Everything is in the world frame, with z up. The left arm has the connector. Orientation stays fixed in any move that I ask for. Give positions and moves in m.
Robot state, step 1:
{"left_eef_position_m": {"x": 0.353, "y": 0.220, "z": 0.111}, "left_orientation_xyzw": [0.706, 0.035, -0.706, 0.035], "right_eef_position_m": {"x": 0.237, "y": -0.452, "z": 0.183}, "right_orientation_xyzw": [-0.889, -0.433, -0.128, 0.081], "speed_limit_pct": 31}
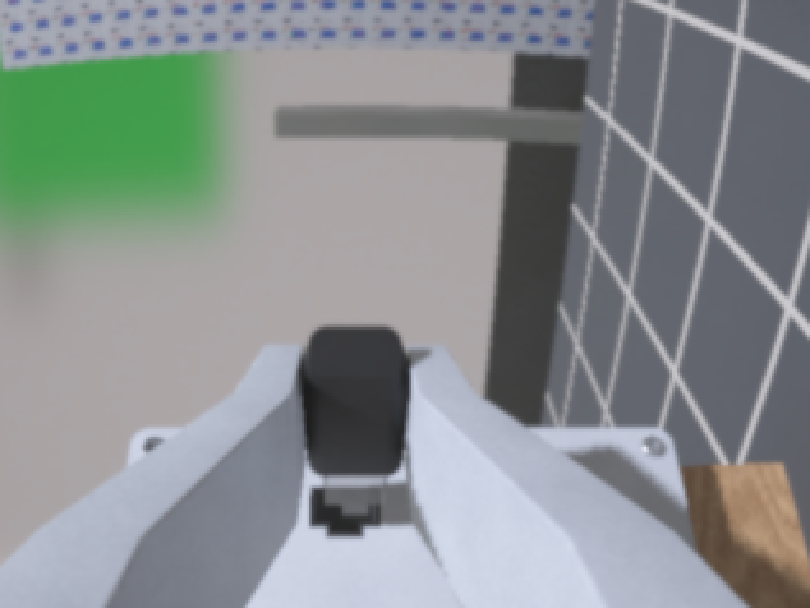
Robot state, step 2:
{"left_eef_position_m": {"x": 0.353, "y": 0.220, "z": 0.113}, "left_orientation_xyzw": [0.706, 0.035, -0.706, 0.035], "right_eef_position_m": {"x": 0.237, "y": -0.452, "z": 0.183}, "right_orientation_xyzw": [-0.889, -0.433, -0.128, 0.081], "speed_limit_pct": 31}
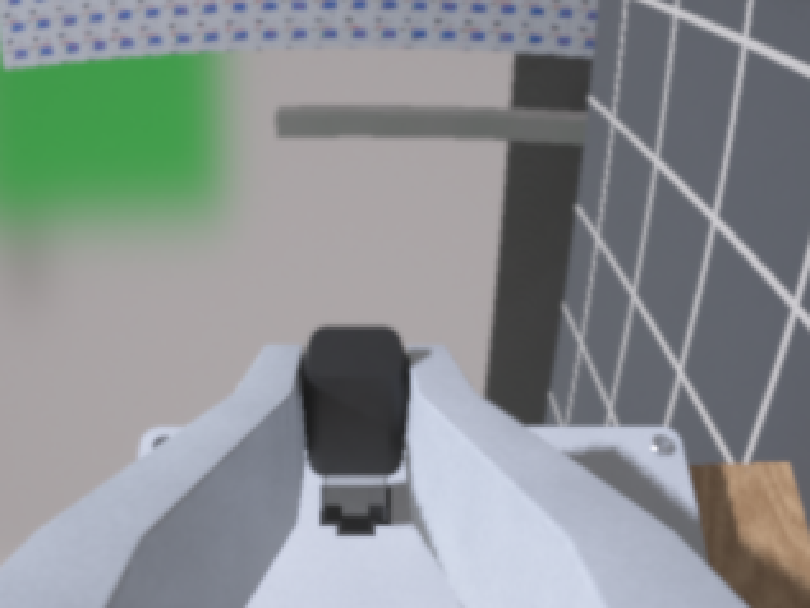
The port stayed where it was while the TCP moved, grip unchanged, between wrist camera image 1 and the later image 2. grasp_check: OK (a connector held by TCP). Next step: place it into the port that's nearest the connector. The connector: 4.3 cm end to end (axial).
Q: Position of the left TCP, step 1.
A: {"x": 0.353, "y": 0.220, "z": 0.111}
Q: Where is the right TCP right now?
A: {"x": 0.237, "y": -0.452, "z": 0.183}
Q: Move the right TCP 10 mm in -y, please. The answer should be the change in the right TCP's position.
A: {"x": 0.000, "y": -0.010, "z": 0.000}
